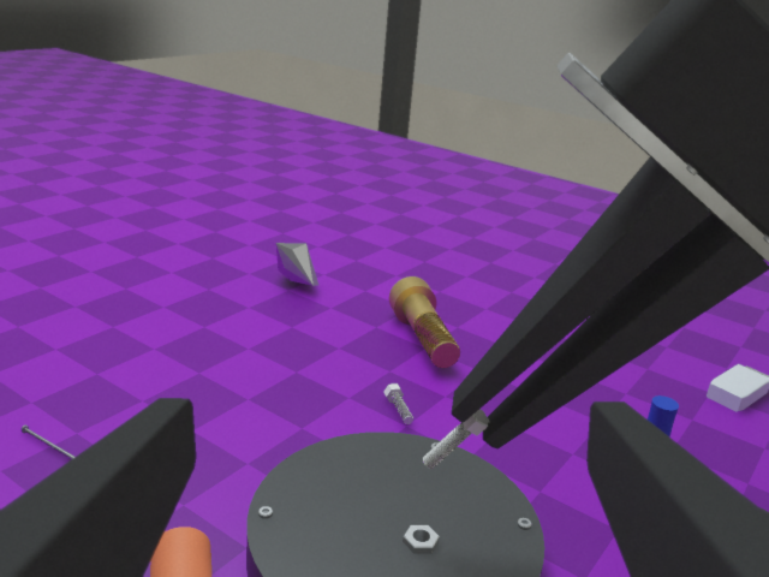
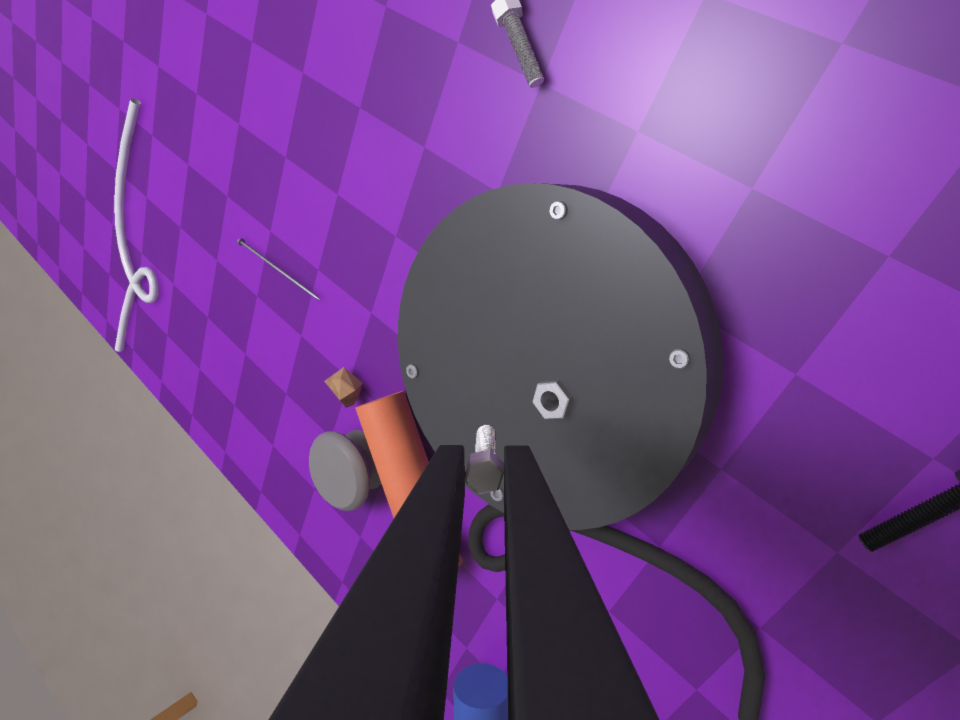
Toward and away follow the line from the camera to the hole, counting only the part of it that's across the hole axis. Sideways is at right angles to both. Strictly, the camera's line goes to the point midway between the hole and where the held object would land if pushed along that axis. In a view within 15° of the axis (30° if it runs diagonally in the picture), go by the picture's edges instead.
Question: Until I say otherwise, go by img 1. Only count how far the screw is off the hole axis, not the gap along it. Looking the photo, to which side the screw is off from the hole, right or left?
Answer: Left

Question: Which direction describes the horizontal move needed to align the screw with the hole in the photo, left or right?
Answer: Right

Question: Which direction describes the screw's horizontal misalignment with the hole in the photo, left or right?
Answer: Left

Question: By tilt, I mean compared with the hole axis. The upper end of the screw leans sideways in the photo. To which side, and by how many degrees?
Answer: Right, 34°

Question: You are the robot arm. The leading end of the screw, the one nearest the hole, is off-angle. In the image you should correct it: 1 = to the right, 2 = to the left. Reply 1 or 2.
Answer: 1

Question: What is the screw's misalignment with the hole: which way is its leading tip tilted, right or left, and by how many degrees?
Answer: Left, 34 degrees
